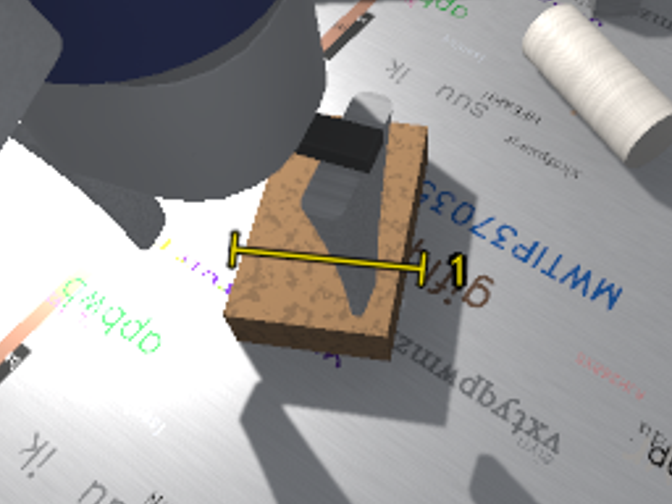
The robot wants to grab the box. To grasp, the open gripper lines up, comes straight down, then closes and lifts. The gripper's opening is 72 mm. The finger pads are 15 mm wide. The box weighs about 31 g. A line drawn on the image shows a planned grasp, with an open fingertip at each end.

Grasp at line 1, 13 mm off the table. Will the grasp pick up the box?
Yes.
